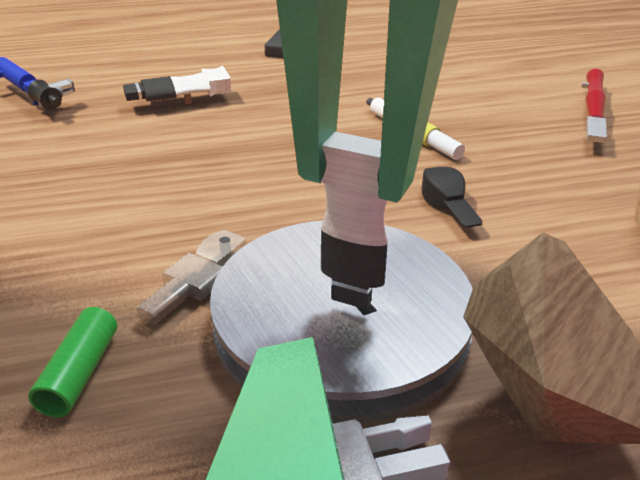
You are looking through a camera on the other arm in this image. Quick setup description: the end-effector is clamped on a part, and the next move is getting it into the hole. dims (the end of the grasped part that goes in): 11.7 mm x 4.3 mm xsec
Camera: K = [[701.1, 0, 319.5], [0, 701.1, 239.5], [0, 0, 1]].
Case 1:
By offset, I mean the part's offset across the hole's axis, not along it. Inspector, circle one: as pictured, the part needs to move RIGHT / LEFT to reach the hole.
Right
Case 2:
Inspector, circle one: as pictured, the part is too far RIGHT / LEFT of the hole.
Left
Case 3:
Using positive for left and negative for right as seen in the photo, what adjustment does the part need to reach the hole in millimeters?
-2.8 mm
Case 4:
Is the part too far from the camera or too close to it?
Too close to the camera, by 5.5 mm.
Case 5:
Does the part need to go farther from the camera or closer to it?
Farther from the camera, by 5.5 mm.
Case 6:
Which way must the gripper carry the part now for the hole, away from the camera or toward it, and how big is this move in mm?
Away from the camera, 5.5 mm.
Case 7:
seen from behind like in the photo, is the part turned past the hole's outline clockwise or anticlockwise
anticlockwise
